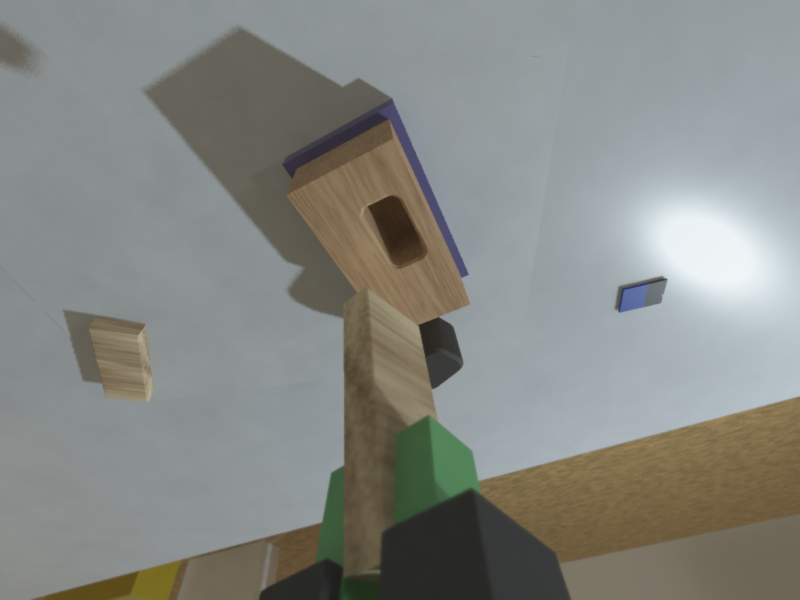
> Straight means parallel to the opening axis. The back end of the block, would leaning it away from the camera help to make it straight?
No
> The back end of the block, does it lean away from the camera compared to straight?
Yes
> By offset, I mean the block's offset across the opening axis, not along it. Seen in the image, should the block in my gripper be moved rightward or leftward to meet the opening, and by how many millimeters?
Rightward, 8.7 mm
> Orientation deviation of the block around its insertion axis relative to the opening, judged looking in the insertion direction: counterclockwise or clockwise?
counterclockwise
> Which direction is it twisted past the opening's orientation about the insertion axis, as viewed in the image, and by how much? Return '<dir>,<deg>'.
counterclockwise,15
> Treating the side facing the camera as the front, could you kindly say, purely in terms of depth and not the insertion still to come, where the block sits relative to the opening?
Behind it
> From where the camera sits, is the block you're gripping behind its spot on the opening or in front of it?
Behind
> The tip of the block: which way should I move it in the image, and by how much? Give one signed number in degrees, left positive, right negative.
-2°
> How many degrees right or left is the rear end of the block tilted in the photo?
2° right.
